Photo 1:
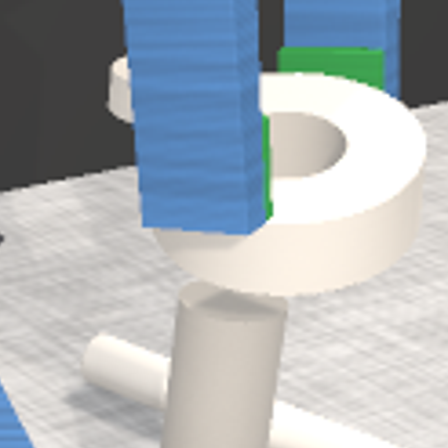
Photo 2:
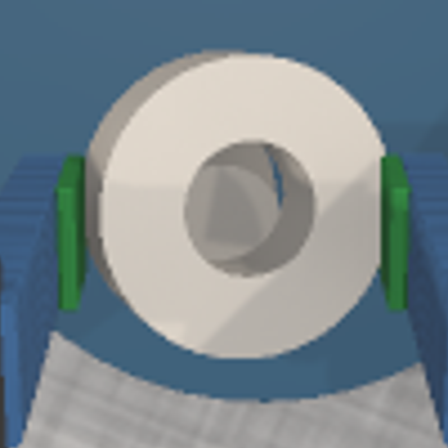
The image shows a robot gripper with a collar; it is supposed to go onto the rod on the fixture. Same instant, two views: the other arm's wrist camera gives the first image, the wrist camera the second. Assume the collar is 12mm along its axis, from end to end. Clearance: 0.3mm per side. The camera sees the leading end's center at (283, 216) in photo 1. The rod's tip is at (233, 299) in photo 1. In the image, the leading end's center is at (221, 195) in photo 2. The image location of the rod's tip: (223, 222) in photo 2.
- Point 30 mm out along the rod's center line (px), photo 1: (258, 106)
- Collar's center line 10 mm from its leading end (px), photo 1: (284, 159)
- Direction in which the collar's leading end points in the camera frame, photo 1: [0.15, 0.75, 0.64]
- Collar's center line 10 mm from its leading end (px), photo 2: (244, 206)
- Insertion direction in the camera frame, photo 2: [0.00, -0.12, 0.99]
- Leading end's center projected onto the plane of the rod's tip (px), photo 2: (222, 180)
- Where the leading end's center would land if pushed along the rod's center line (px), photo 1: (270, 309)
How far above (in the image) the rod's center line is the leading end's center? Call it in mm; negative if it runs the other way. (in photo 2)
5.9
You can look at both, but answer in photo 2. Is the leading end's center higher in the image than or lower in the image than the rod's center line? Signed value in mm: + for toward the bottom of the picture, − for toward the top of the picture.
-5.9
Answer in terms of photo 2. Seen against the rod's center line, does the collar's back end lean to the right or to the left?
Right
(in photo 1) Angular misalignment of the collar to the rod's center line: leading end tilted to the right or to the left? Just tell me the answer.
Right
